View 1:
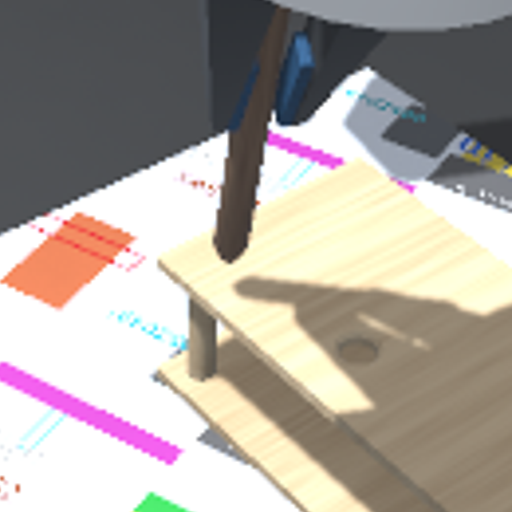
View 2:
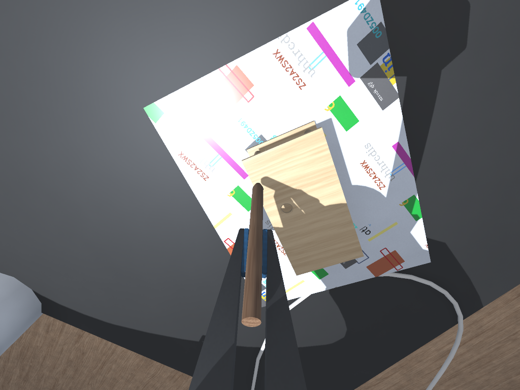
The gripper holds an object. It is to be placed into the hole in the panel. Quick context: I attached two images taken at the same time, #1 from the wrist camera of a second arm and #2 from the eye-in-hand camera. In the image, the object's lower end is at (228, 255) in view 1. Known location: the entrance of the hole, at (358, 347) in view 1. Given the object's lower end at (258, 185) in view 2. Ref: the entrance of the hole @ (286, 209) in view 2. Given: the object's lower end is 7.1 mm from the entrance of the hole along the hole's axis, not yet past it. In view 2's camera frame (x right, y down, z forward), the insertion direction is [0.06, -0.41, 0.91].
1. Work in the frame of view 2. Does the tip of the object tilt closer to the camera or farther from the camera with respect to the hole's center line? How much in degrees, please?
12° closer
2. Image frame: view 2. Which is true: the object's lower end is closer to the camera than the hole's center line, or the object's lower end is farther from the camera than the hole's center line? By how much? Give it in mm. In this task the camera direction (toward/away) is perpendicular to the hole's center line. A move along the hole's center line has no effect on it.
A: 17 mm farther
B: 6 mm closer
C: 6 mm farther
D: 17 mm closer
D
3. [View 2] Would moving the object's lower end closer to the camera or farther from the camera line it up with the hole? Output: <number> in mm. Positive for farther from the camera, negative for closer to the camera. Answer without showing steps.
+17
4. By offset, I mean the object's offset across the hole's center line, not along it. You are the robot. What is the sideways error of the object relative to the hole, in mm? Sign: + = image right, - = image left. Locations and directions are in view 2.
-16 mm
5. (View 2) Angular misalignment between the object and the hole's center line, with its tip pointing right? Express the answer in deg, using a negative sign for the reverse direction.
-2
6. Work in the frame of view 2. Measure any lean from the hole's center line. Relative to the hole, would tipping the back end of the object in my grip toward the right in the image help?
No
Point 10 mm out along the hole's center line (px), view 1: (363, 298)
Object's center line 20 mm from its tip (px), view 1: (242, 169)
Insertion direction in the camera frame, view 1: [-0.01, 0.80, 0.61]
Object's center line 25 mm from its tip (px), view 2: (256, 217)
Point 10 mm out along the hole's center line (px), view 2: (287, 217)
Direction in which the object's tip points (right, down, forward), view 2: [0.02, -0.59, 0.81]
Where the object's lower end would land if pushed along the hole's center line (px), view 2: (258, 180)
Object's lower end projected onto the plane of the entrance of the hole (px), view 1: (227, 289)
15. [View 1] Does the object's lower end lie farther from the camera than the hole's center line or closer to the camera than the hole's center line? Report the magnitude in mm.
11 mm farther
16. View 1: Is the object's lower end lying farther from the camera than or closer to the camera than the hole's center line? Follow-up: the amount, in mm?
11 mm farther
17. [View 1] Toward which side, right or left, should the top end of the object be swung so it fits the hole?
left
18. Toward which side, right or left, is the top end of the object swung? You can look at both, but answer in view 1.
right
